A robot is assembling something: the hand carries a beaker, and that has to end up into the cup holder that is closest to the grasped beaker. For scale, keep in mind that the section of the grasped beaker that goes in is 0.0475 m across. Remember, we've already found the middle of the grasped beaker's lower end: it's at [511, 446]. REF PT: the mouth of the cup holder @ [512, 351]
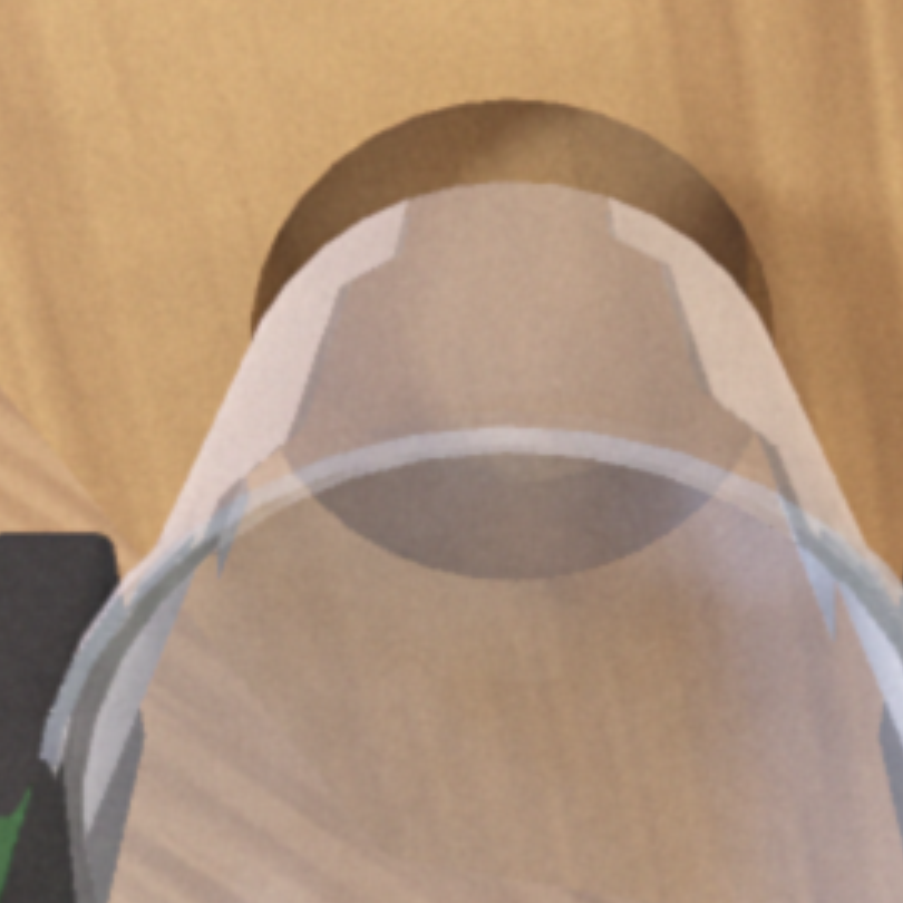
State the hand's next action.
It's lined up and straight, so guide it straight in.

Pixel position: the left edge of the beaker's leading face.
[233, 444]

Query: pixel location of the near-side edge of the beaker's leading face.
[513, 182]

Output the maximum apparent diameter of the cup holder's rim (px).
523

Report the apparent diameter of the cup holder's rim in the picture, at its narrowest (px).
478

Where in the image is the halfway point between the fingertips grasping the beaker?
[511, 639]

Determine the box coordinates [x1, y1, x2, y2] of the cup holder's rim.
[251, 99, 774, 580]

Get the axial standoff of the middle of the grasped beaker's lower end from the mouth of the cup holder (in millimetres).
19.9

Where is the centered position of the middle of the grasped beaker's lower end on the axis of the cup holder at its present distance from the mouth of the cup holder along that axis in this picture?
[511, 447]

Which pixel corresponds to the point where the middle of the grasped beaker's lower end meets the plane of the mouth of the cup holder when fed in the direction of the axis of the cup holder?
[512, 350]

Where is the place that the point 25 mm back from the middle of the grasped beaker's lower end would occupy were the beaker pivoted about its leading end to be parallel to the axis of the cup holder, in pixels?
[510, 606]
